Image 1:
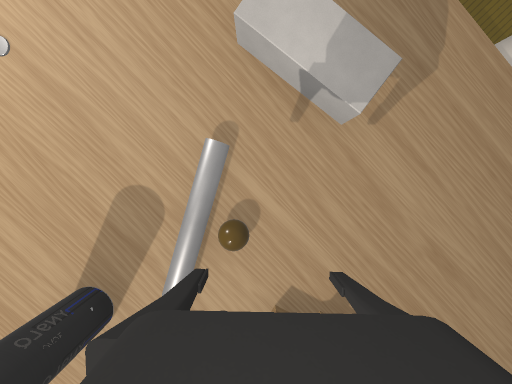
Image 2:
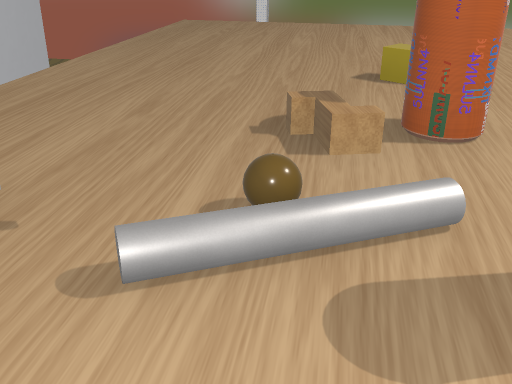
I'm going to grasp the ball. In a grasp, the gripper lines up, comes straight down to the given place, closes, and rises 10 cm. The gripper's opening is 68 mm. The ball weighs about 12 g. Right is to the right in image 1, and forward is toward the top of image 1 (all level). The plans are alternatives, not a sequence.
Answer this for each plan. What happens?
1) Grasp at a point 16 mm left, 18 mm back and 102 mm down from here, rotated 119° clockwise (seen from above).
A finger catches its edge, and pushes it aside.
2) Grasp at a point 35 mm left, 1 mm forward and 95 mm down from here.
A finger hits the solid steel rod on the way in.
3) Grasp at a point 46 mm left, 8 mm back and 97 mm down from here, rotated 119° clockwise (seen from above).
A finger catches its edge, and pushes it aside.
